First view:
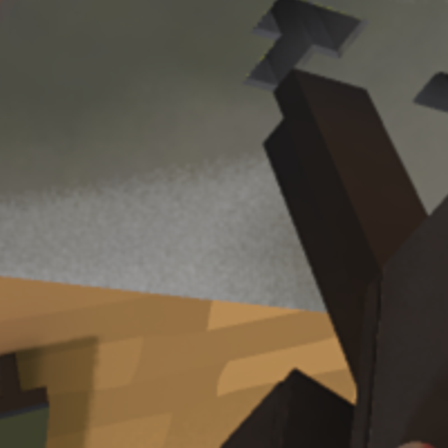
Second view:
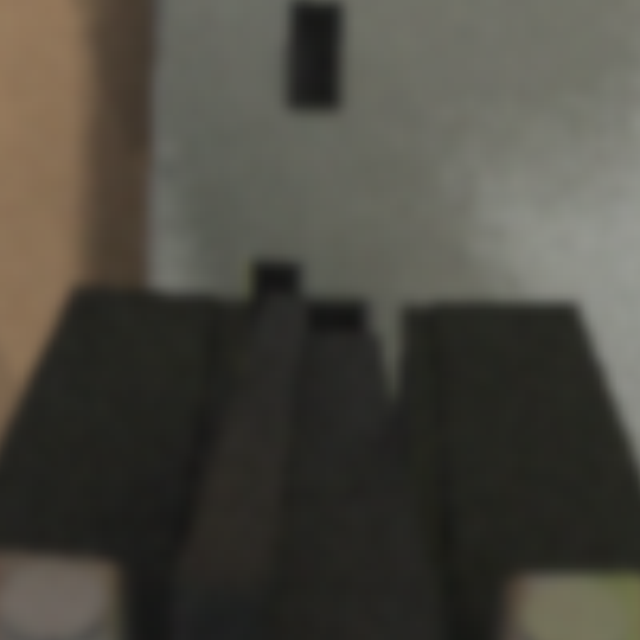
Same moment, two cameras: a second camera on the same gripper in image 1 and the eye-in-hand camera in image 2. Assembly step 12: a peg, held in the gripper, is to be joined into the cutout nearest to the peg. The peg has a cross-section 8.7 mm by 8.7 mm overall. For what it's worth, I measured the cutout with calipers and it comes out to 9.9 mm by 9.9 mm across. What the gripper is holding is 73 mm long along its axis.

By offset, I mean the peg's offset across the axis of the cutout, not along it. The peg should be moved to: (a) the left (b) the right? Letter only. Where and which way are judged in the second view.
a

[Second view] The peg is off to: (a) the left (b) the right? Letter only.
b

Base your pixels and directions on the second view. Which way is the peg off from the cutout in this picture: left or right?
right

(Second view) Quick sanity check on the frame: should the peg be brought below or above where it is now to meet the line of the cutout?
Above
